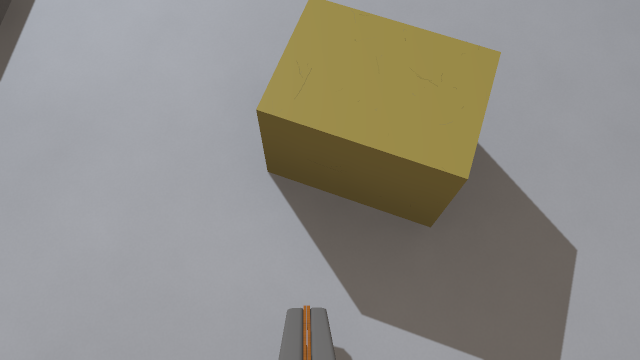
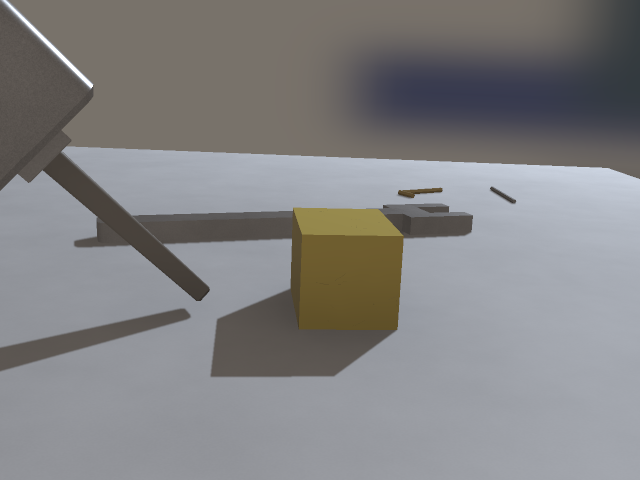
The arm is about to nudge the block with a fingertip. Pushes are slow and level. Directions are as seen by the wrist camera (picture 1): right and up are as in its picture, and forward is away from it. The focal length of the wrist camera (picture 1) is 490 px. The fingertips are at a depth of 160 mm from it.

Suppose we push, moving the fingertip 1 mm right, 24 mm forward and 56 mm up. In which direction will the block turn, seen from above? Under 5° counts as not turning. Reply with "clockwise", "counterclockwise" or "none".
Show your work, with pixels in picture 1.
The push goes from [306, 317] to [311, 149].
In picture 1, it goes mostly up.
The center of mass is at [373, 117]. Projected to the push's height, it's at [368, 137].
The push's line passes left of the center of mass.
Pushing up, left of the center of mass, turns it clockwise.
Answer: clockwise

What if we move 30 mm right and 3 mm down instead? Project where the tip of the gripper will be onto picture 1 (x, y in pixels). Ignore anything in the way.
[398, 327]
